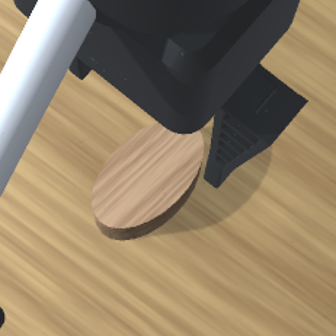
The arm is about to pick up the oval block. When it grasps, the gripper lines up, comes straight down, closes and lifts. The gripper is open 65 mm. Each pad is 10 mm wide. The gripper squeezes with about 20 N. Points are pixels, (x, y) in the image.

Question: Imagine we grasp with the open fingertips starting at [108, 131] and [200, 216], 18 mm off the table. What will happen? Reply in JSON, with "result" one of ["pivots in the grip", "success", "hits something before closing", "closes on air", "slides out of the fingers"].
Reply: {"result": "success"}
